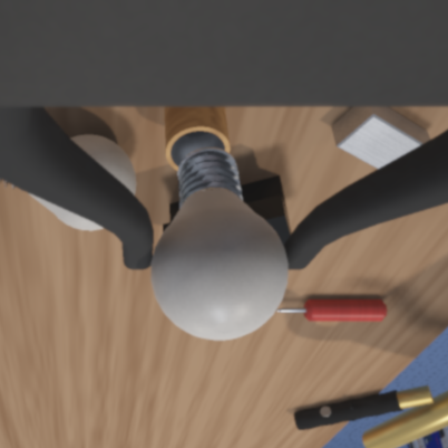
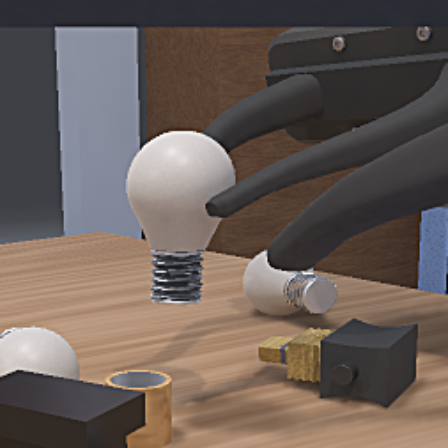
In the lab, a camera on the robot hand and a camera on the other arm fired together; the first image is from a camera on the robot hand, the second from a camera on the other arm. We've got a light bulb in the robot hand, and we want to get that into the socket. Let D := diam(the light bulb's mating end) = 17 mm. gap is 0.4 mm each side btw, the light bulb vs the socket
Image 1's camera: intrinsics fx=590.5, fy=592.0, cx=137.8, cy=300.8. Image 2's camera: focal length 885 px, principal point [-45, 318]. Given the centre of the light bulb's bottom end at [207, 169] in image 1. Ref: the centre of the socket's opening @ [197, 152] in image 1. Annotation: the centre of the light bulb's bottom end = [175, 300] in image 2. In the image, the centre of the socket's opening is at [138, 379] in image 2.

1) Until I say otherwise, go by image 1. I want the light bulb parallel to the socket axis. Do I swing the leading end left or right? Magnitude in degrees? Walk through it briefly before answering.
Leading end at [207, 169]
50 mm back along its center line: [223, 315]
If it were straight, that would be at [220, 323]
The difference has a component of 2.9 px right
At about 4.32 px/mm, that's 2.9 / 4.32 = 0.7 mm
Its back end leans asin(0.7 / 50) = 1° that way, so its leading end points left
=> Right, 1°

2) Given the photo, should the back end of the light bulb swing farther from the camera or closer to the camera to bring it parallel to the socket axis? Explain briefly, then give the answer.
If it were straight, the light bulb would be seen about 45° from end-on
It's seen about 42° from end-on
Its back end leans 45 - 42 = 3° closer to the camera, so its leading end points farther from the camera
=> Farther

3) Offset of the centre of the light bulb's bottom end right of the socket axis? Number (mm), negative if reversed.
2.4

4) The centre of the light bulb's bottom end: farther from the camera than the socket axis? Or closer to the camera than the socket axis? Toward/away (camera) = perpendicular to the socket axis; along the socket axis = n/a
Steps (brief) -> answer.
Image 1: leading end at [207, 169], socket at [197, 152]
Image 2: leading end at [175, 300], socket at [138, 379]
Let g be the gap along the axis, d the offset away from image 1's camera, and s the offset to the right in image 1
s ≈ 2.4 mm
In image 1 it looks 5.0 mm out along the axis: 0.69 g + 0.72 d - 0.01 s = 5.0
In image 2 it looks 25.2 mm out along the axis: 0.96 g - 0.21 d - 0.21 s = 25.2
Solving: g = 23.4 mm, d = -15.4 mm
=> Closer
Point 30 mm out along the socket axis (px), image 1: [203, 223]
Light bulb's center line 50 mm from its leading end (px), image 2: [181, 142]
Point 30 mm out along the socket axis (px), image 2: [135, 287]
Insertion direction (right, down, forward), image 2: [0.07, 0.97, 0.22]
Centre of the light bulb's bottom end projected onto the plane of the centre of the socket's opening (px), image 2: [176, 370]
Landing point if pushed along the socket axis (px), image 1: [202, 113]
